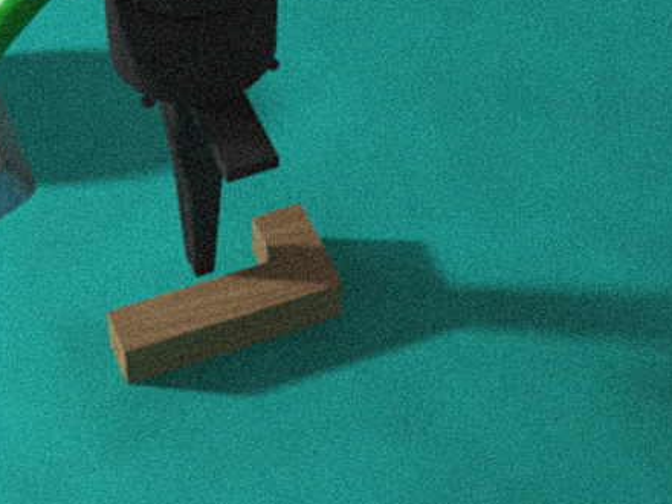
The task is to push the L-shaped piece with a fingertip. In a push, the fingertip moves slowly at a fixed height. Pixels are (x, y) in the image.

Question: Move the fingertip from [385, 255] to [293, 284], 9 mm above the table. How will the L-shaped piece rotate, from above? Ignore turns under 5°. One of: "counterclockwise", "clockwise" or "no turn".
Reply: no turn
